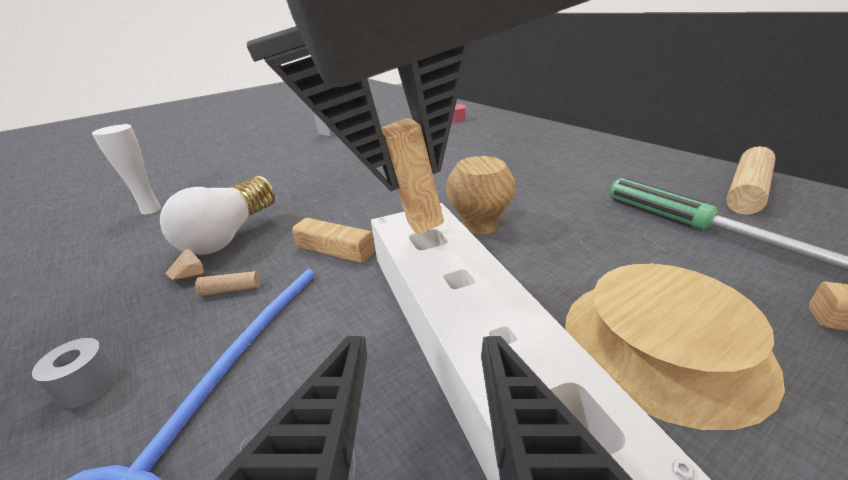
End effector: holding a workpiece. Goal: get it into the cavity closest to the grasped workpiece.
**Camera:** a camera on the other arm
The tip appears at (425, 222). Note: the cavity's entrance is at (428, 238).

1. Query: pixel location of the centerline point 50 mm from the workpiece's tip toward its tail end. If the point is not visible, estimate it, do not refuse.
(402, 138)
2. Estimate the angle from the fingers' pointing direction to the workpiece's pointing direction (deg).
0 degrees
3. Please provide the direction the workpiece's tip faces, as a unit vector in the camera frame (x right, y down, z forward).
[0.23, 0.78, 0.58]
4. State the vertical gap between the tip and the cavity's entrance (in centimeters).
0.99 cm
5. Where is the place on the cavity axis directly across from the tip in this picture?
(427, 223)
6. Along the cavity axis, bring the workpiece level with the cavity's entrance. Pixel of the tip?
(426, 237)
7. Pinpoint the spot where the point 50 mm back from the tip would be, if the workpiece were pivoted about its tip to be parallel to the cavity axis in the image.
(419, 133)
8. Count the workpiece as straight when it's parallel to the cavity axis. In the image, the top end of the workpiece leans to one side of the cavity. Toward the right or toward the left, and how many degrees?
Toward the left, 10°
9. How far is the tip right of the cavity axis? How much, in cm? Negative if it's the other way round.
-0.07
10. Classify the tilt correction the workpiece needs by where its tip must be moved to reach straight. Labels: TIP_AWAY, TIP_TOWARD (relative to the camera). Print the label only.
TIP_TOWARD
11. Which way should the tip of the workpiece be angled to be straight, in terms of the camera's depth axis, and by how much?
Toward the camera, 4°
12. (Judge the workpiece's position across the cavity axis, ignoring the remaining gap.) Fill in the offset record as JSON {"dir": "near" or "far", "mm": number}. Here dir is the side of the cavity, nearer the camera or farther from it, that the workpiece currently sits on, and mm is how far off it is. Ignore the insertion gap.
{"dir": "far", "mm": 1.9}
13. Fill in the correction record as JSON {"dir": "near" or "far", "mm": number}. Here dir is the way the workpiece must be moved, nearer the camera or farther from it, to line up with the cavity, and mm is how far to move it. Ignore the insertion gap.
{"dir": "near", "mm": 1.9}
